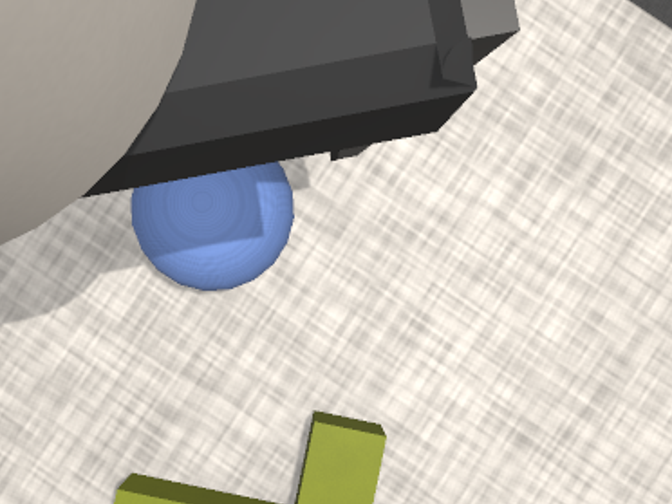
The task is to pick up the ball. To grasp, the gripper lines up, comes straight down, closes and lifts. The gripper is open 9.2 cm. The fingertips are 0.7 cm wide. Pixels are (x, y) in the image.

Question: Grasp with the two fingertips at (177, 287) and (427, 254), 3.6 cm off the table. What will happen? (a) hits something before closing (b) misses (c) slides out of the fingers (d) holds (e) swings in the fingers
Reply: a
